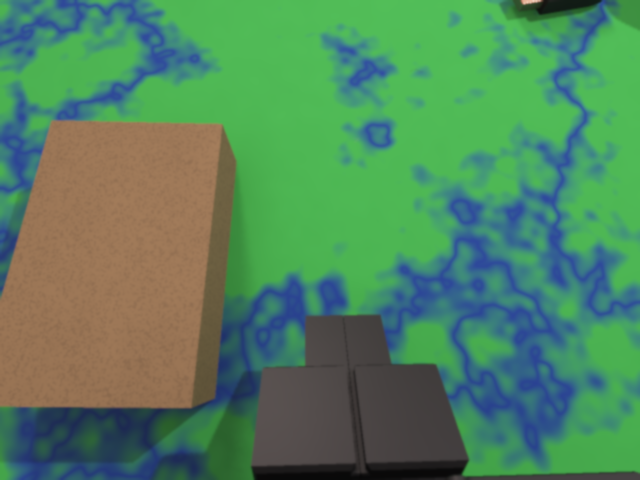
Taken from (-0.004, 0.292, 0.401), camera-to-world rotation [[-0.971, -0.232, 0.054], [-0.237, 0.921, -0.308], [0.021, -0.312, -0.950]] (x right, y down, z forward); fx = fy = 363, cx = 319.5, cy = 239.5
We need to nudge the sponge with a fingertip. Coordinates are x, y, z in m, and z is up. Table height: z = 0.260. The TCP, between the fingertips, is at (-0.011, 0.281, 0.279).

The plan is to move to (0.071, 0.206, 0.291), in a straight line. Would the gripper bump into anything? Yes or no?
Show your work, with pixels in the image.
Path of the gripper's tip: (342, 329) to (173, 71)
Height above the table: 0.019 m to 0.031 m
After 0.042 m, a finger hits the sponge at (205, 281).
Answer: Yes

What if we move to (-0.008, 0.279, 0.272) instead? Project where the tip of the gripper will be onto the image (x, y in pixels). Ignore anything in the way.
(332, 324)

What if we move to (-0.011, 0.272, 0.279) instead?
(347, 303)

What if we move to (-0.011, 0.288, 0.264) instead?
(334, 352)

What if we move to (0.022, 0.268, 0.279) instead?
(256, 268)

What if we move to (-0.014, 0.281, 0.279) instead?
(350, 331)

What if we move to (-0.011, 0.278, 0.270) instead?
(341, 324)
